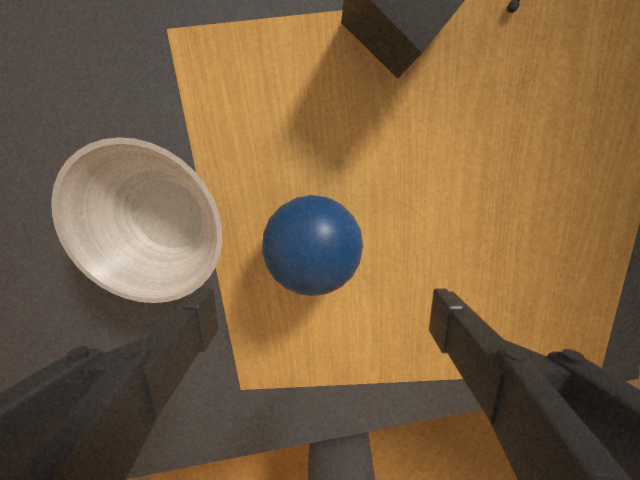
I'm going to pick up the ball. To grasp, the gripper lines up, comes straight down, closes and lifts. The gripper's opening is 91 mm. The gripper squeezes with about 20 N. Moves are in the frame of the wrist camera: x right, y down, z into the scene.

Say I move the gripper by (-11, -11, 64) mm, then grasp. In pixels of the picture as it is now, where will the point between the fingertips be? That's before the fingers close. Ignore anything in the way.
(304, 268)

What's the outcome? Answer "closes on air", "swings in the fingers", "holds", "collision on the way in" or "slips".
holds

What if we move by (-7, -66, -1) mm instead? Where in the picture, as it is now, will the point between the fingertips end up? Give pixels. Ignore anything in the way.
(305, 154)

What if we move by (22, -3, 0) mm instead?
(374, 303)

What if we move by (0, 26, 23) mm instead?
(322, 349)

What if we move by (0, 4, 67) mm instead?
(321, 290)

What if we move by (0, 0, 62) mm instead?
(321, 285)

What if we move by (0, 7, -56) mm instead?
(325, 400)

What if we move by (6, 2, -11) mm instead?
(339, 322)

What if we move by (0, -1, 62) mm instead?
(321, 284)
